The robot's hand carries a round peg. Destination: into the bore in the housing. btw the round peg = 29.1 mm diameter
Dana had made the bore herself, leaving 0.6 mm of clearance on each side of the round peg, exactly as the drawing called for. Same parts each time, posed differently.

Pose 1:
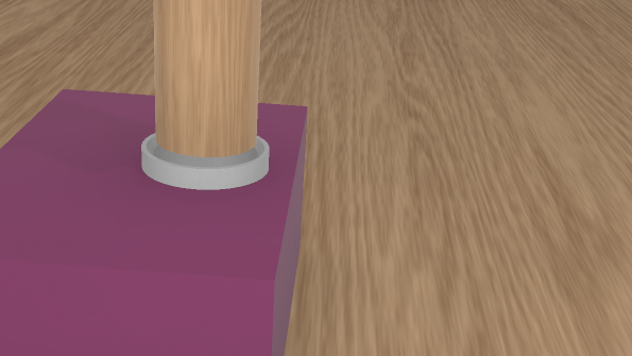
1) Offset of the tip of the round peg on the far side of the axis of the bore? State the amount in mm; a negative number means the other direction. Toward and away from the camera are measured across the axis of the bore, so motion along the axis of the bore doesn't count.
+0.1

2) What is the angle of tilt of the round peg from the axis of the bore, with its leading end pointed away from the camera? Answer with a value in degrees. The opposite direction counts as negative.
0

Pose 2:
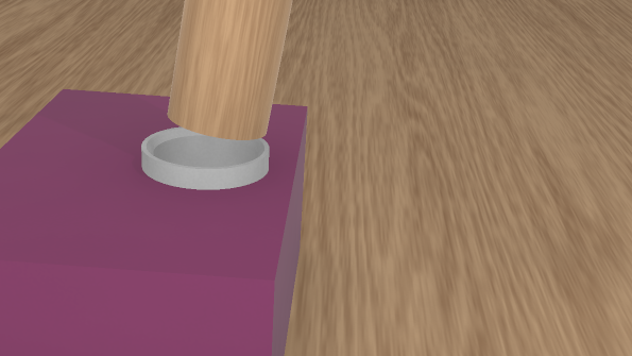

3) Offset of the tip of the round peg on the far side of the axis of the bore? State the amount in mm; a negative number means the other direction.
+2.8

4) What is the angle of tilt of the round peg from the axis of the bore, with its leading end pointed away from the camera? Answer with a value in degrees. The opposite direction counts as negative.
-2

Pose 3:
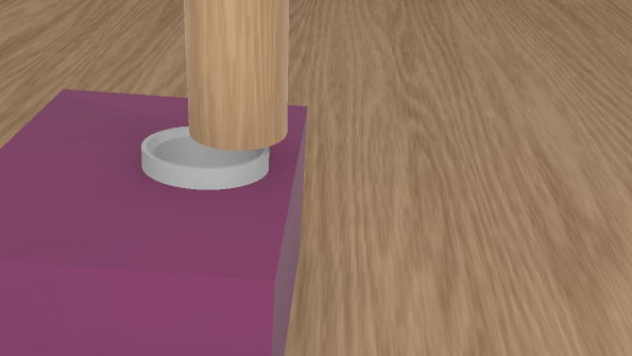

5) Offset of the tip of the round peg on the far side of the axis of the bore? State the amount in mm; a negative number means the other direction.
+7.5

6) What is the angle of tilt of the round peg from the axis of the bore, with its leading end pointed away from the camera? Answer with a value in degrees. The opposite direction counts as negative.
+3

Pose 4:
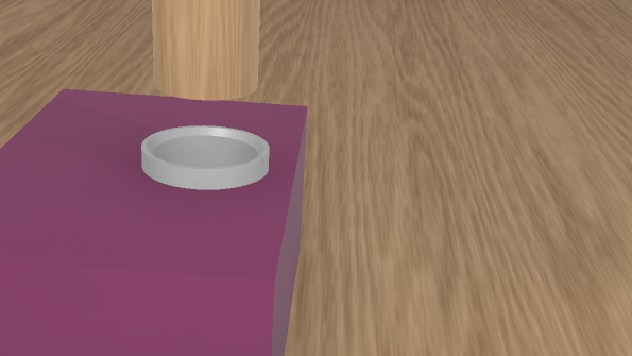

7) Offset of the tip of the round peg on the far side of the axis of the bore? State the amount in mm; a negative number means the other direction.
0.0

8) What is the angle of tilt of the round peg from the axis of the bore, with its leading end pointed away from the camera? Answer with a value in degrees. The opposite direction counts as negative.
0

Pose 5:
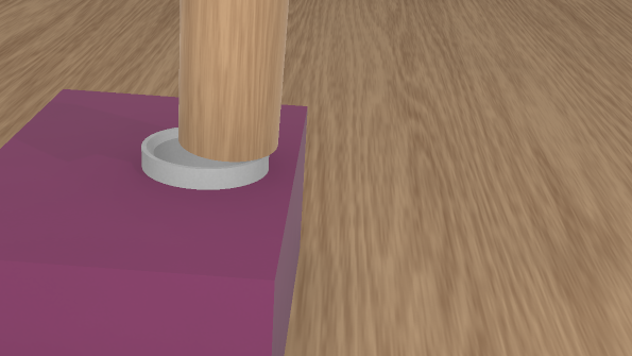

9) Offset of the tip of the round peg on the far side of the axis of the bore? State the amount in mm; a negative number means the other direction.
+1.5

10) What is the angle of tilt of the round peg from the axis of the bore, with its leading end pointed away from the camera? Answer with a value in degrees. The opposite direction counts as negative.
+5
